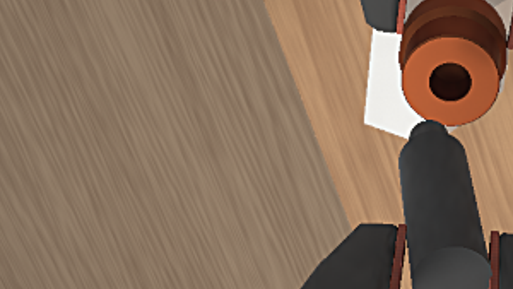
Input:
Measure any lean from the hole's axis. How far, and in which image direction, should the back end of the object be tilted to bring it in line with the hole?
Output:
8° to the left
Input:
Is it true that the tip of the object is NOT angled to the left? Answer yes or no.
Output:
no
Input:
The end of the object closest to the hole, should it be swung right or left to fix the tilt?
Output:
It should be swung right.
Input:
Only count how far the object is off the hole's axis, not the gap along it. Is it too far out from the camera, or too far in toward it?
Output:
Too far out from the camera, 0.6 mm.
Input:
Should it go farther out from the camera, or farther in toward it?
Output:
Farther in toward the camera, 0.6 mm.
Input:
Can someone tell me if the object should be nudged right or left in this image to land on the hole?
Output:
It should be nudged right.
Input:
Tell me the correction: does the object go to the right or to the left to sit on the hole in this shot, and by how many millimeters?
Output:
To the right, 3.3 millimeters
